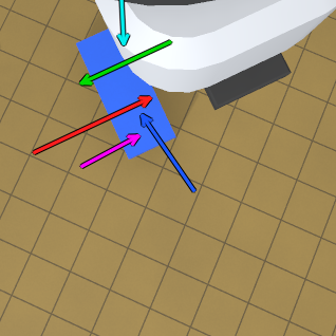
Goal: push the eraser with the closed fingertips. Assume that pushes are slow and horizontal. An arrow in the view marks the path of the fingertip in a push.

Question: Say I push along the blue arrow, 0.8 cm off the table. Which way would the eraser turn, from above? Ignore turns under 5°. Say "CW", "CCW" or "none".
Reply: none
